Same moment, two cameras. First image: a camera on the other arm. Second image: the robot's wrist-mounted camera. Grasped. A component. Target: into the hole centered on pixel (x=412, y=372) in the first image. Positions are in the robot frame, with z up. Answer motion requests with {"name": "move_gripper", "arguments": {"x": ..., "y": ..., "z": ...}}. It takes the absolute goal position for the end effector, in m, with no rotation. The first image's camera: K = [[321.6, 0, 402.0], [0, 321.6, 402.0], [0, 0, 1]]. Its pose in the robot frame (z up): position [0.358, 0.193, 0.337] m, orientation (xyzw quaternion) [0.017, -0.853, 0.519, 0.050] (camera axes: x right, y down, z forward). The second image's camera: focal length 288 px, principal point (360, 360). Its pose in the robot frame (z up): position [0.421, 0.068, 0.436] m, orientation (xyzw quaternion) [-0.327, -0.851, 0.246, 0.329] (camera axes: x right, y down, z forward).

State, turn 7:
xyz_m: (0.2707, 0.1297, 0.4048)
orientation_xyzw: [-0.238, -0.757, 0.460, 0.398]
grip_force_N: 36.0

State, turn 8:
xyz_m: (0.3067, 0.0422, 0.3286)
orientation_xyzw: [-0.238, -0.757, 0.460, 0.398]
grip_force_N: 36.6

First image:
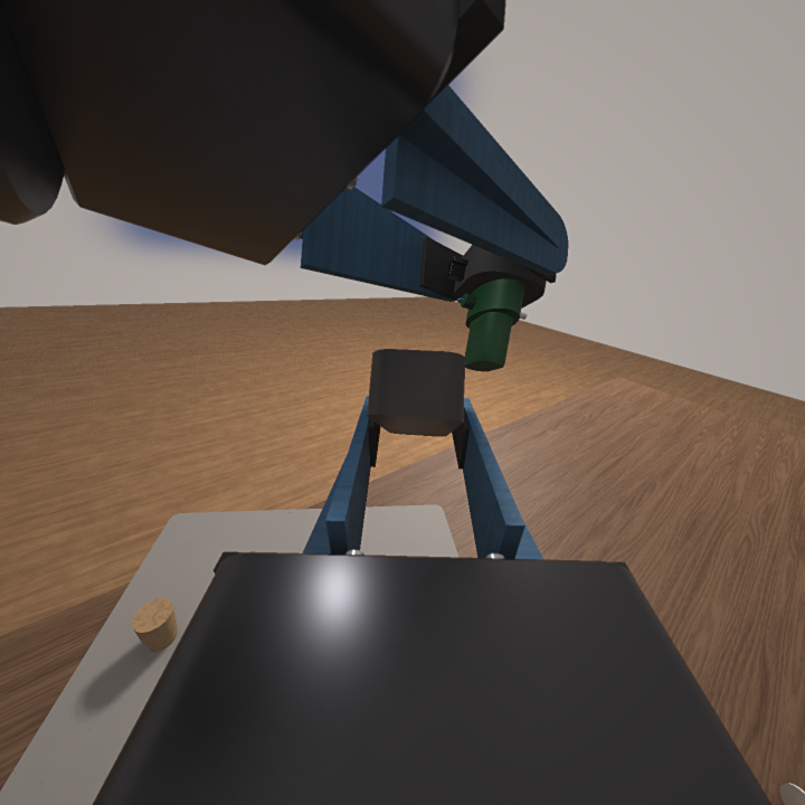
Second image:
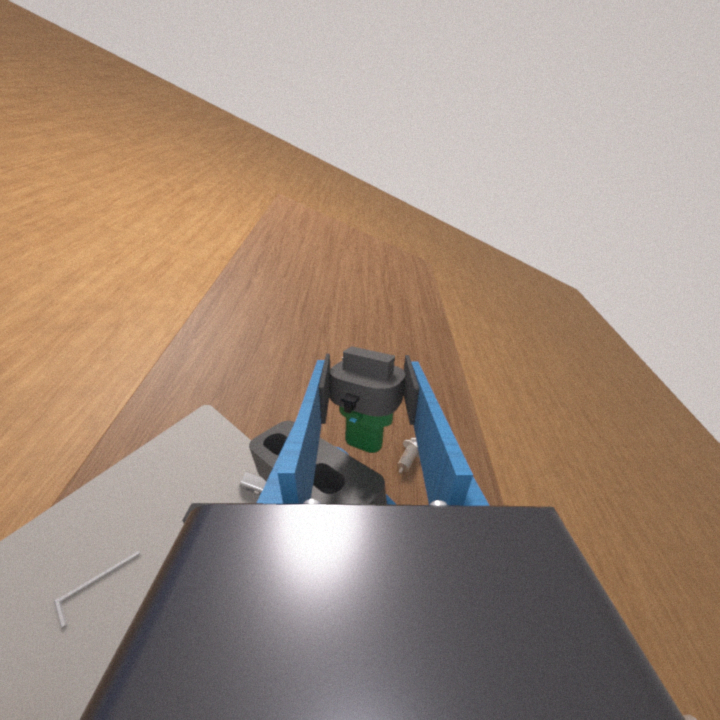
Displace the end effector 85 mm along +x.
{"name": "move_gripper", "arguments": {"x": 0.3917, "y": 0.0422, "z": 0.3286}}
